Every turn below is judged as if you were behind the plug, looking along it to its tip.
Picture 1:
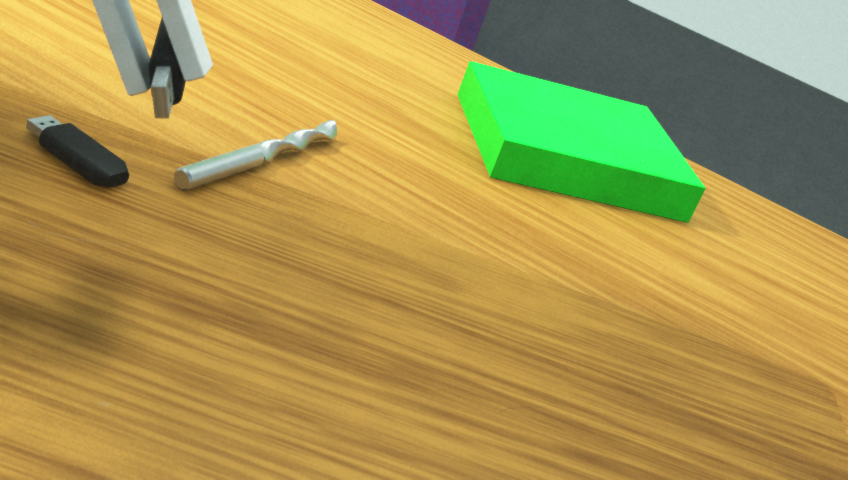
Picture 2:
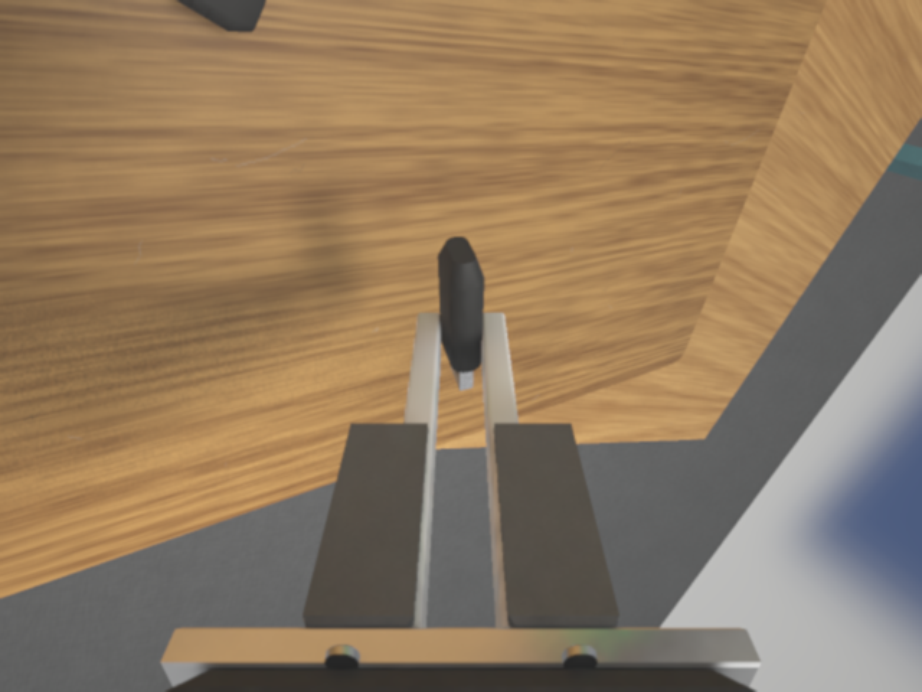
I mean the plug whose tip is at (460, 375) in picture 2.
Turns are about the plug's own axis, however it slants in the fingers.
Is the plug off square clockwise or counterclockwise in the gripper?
Counterclockwise
